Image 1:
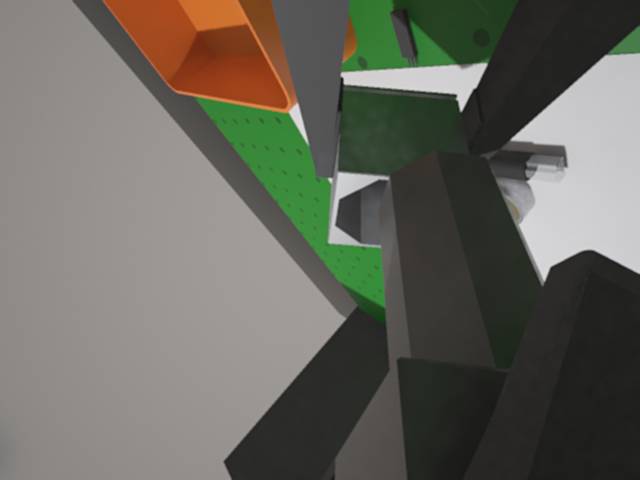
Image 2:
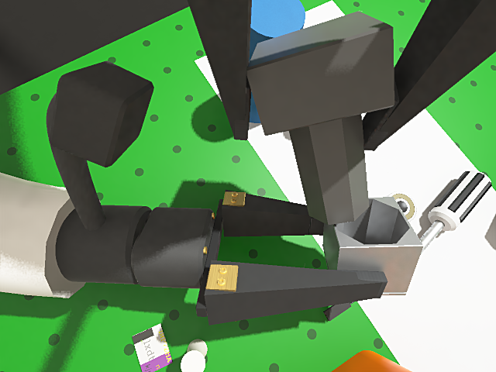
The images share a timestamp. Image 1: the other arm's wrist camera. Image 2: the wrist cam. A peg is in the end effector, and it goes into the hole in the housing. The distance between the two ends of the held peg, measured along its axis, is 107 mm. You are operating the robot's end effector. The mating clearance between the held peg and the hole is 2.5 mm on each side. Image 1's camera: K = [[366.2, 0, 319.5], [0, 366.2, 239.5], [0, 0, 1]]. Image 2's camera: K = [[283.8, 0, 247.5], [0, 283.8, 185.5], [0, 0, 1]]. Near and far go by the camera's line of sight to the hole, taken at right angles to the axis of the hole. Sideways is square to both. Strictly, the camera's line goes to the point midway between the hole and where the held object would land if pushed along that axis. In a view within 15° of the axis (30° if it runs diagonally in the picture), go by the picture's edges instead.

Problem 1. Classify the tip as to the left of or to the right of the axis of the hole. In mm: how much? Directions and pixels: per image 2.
21.2 mm left
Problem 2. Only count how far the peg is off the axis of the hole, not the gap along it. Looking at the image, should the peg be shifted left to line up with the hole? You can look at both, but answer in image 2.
No
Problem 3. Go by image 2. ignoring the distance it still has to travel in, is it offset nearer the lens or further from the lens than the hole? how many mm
further from the lens, 5.4 mm
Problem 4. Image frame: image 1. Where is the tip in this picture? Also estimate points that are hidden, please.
(438,199)
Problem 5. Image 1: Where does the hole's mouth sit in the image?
(391,217)
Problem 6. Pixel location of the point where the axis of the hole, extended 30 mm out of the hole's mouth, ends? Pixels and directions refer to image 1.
(394,287)
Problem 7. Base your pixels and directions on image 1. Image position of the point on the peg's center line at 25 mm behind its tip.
(451,253)
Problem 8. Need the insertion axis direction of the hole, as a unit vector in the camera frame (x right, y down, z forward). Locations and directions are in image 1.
[0.06, -0.85, 0.53]
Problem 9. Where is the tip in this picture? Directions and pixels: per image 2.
(336,204)
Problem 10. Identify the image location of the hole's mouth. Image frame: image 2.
(369,219)
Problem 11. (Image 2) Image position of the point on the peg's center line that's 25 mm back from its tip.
(331,174)
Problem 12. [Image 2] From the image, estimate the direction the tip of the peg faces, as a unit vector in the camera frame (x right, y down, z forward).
[0.29, 0.79, 0.54]
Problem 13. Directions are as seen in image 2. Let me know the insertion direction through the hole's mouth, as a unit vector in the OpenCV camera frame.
[0.09, 0.82, 0.56]
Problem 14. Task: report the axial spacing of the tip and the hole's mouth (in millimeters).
4.0
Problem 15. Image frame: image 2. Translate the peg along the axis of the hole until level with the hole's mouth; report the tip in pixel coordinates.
(336,209)
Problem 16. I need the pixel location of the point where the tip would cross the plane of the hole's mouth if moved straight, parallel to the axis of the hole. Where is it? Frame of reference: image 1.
(436,190)
